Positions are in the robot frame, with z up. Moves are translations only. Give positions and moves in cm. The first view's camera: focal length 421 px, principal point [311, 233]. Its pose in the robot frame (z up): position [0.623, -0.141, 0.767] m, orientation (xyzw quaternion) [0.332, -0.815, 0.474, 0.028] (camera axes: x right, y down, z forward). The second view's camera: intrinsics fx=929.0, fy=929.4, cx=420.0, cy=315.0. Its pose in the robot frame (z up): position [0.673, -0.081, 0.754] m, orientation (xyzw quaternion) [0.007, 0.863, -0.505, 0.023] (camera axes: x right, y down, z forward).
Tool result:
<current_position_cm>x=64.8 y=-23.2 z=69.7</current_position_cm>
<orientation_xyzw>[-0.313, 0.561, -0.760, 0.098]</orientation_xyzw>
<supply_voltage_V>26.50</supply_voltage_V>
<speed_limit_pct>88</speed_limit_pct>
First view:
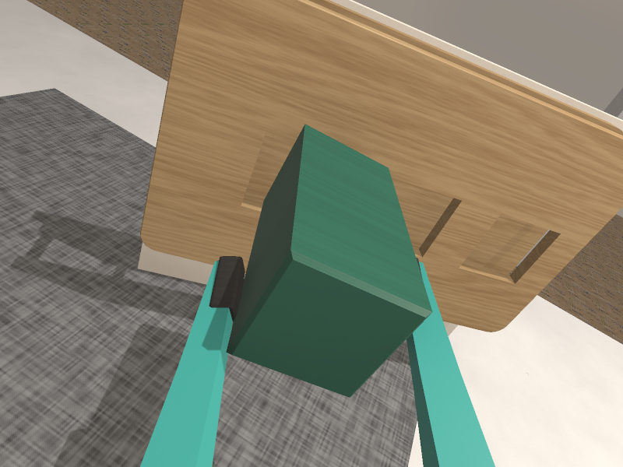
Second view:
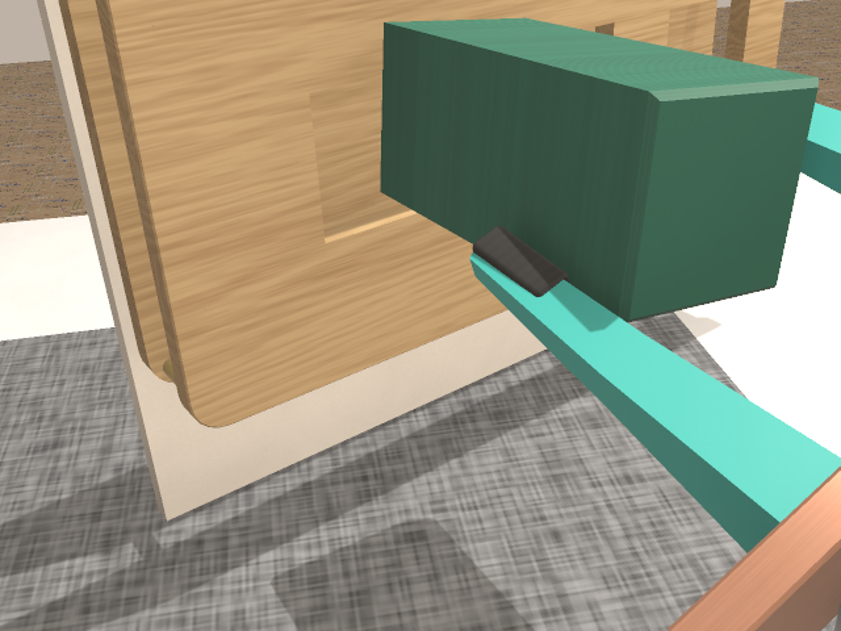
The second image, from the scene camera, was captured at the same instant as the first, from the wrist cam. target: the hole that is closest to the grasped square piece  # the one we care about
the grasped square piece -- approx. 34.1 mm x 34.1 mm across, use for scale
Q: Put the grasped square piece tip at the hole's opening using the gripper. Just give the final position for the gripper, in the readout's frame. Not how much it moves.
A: x=66.3 y=-23.9 z=68.4
